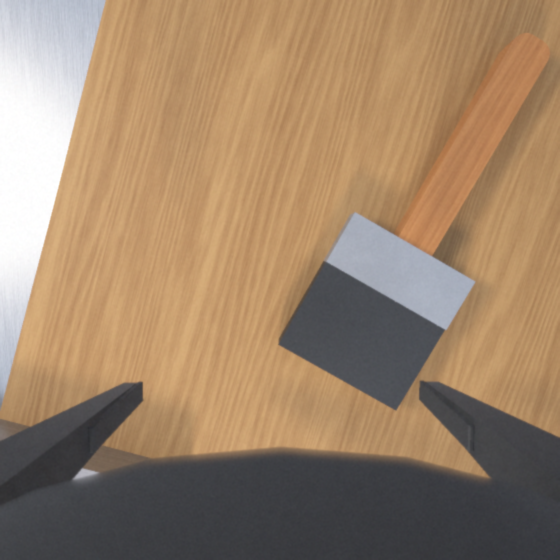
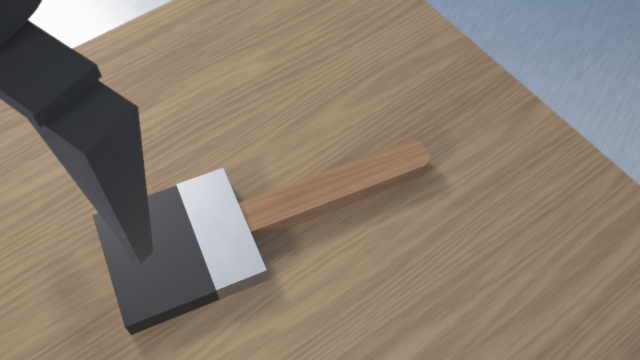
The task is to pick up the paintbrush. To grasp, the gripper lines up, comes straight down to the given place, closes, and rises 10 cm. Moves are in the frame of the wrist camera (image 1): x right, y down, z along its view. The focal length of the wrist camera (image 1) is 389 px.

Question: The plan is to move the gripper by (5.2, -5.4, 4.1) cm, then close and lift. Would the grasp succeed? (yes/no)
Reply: yes

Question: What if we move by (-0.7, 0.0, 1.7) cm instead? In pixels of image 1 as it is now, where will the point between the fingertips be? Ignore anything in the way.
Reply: (264, 379)

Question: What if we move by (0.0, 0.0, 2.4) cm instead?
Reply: (280, 374)

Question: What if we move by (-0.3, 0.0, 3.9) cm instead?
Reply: (274, 367)
